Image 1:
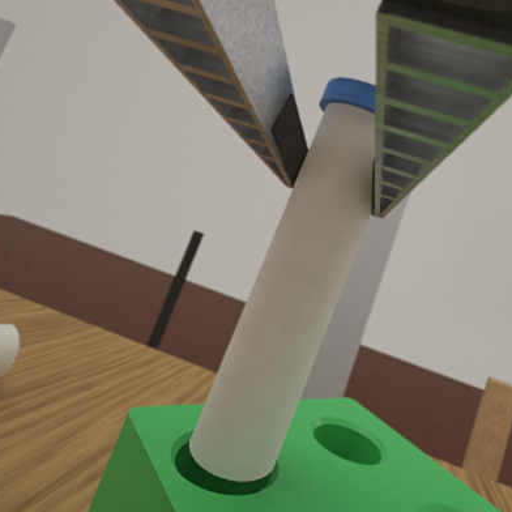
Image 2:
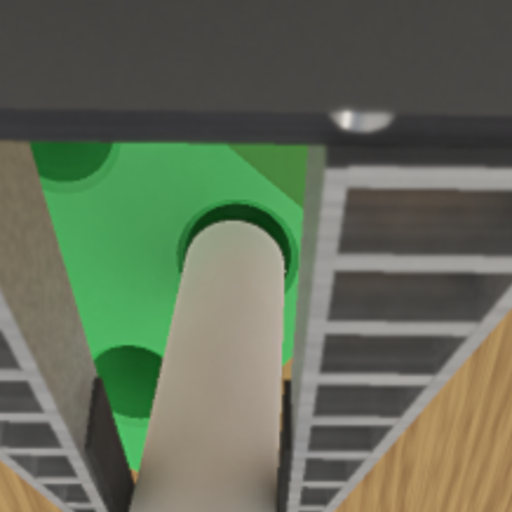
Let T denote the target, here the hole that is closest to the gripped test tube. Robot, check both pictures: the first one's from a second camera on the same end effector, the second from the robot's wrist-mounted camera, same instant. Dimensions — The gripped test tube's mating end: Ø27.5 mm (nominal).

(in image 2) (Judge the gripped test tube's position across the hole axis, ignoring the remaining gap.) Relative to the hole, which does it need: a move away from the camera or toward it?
toward

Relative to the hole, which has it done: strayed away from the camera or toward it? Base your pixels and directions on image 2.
away

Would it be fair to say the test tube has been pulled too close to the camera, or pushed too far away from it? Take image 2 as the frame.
pushed

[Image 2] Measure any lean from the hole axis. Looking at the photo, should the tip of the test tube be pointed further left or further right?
It should be pointed further left.
